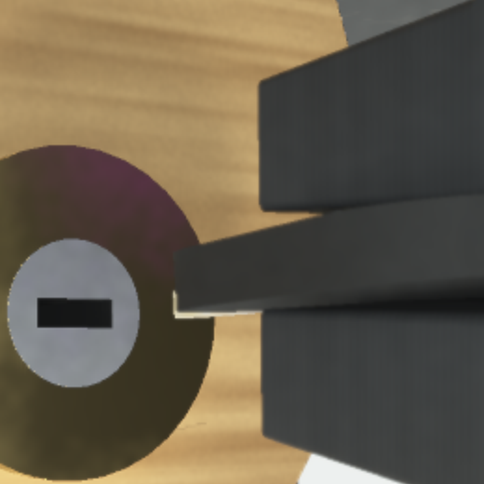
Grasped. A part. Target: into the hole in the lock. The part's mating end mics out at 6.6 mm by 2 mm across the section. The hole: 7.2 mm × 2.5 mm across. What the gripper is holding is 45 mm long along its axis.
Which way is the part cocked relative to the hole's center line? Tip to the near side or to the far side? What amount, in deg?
7° to the far side
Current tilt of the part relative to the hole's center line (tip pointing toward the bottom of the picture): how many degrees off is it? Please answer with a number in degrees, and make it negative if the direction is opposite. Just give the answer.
2
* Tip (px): [186, 304]
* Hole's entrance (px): [75, 313]
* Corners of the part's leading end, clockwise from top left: [173, 291], [198, 290], [199, 317], [174, 318]
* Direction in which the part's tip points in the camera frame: [-0.39, 0.03, 0.92]
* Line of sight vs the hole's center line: 27°
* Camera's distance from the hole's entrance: 10.5 cm
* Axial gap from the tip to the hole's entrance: 18.0 mm
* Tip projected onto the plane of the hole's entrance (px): [72, 313]
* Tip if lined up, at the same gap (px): [189, 304]
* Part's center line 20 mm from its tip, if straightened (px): [370, 290]
